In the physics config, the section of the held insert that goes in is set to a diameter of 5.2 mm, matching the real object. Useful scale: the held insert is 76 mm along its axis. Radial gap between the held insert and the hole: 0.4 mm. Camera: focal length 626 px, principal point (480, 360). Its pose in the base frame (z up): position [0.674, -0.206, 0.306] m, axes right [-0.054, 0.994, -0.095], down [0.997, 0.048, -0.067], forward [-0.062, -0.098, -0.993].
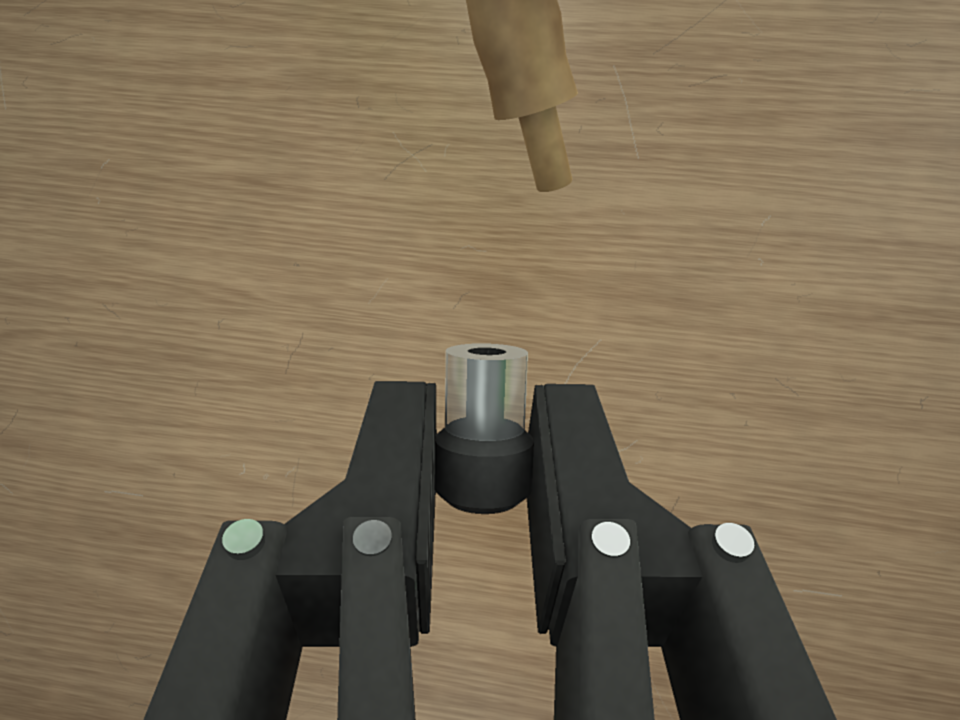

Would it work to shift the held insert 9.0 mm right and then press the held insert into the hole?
No. That move goes the wrong way. Swing the held insert's back end 17.1 degrees right and 18.4 degrees away from the camera, pivoting on its tip. Shift the held insert 9.0 mm left. Then guide it straight in.

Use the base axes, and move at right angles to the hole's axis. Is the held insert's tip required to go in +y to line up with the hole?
no

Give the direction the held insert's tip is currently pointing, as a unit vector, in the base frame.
[0.79, 0.28, -0.55]

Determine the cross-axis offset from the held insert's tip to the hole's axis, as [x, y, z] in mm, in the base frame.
[0.1, -9.0, 0.3]

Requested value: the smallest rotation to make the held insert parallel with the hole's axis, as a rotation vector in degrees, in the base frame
[-5, -19, -16]

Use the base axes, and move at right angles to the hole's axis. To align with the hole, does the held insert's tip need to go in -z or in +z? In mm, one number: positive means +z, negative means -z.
0.3

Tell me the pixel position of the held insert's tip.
(554, 185)

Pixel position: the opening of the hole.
(486, 351)

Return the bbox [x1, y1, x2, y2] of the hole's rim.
[467, 347, 506, 355]

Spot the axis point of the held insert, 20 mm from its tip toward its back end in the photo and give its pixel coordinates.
(518, 34)

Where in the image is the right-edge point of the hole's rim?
(506, 352)

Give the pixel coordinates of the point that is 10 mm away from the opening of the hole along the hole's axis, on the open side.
(488, 285)

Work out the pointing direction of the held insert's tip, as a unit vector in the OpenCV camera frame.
[0.29, 0.83, 0.47]

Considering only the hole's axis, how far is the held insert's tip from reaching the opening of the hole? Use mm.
24.6 mm

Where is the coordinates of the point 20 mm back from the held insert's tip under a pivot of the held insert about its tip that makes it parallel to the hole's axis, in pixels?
(562, 33)

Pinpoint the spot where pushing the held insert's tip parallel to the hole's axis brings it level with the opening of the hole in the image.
(546, 353)
